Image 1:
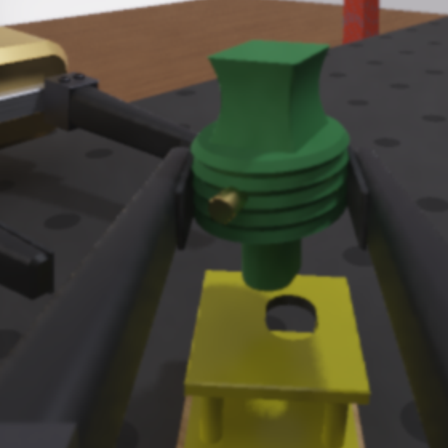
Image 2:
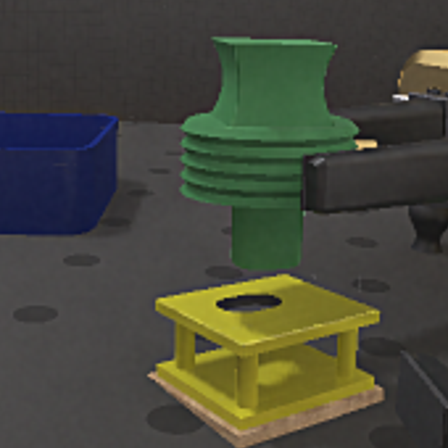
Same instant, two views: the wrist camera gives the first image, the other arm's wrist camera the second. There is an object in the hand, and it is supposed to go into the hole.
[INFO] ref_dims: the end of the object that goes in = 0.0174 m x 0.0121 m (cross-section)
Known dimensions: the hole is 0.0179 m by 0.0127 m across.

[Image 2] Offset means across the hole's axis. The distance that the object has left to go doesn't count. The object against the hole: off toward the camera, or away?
toward the camera
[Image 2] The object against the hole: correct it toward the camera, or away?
away
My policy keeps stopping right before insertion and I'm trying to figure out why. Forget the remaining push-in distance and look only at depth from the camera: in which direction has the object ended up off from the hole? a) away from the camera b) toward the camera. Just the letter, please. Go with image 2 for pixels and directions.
b
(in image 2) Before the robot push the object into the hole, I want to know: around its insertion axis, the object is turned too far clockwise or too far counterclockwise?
Too far clockwise
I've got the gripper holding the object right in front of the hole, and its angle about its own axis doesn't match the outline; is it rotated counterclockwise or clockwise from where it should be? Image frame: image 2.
It's rotated 21° clockwise from where it should be.
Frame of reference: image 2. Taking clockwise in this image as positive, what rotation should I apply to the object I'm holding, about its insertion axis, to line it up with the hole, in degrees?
-21°
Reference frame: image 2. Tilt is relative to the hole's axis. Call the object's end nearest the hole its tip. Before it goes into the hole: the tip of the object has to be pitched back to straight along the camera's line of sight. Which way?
Toward the lens
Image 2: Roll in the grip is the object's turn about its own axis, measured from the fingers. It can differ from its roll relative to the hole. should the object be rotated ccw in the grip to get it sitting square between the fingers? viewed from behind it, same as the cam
yes
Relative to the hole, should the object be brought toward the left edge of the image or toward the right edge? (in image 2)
It should be brought toward the left edge.
